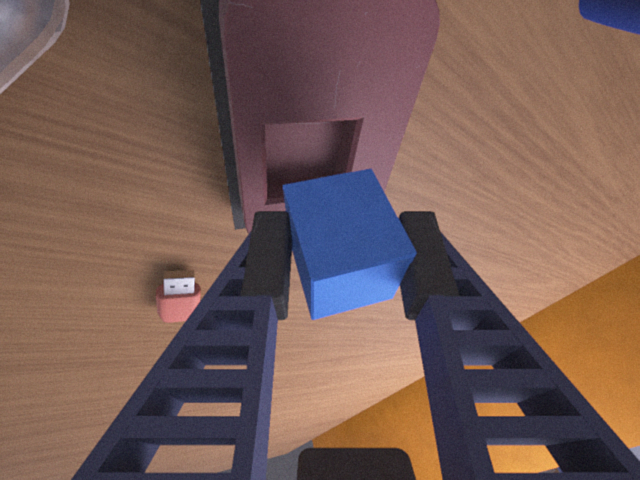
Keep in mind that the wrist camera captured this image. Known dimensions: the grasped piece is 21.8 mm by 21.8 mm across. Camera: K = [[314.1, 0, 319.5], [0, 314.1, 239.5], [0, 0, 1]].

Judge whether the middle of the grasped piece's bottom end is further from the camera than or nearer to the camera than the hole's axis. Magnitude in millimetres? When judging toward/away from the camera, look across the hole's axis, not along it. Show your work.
Leading end at (325, 205), hole at (310, 164)
Gap along the axis ≈ 12.2 mm
Pushed straight in, it lands at (313, 176)
Its miss has a component of 11.9 px further from the camera
Scale that way ≈ 2.73 px/mm
Offset = 11.9 / 2.73 = 4.4 mm
=> Further, 4.4 mm

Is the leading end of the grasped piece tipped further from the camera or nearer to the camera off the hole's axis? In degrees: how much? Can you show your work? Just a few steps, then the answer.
Leading end at (325, 205)
20 mm back along its center line: (350, 269)
If it were straight, that would be at (352, 265)
The difference has a component of 3.6 px further from the camera
At about 2.21 px/mm, that's 3.6 / 2.21 = 1.6 mm
Its rear end leans asin(1.6 / 20) = 5° that way, so its leading end points nearer to the camera
=> Nearer, 5°

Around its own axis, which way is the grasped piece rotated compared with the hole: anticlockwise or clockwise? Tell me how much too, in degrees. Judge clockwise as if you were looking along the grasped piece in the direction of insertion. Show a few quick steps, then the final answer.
Across its leading end, its midline runs from (287, 213) to (362, 197)
Matched to the hole, that would run from (287, 210) to (362, 200)
So it's rolled about 7° anticlockwise
=> Anticlockwise, 7°

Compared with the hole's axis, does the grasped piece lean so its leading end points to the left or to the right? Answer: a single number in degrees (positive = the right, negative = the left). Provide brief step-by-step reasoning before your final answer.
Leading end at (325, 205)
20 mm back along its center line: (350, 269)
If it were straight, that would be at (352, 265)
The difference has a component of 3.1 px to the left
At about 4.38 px/mm, that's 3.1 / 4.38 = 0.7 mm
Its rear end leans asin(0.7 / 20) = 2° that way, so its leading end points to the right
=> +2

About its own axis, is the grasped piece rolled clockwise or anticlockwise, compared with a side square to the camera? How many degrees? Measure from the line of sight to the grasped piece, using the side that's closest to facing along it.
Clockwise, 15°

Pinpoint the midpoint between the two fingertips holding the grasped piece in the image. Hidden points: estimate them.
(343, 226)

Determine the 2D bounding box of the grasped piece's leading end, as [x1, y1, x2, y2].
[284, 168, 368, 235]

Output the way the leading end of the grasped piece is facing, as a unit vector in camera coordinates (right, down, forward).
[-0.28, -0.80, 0.53]
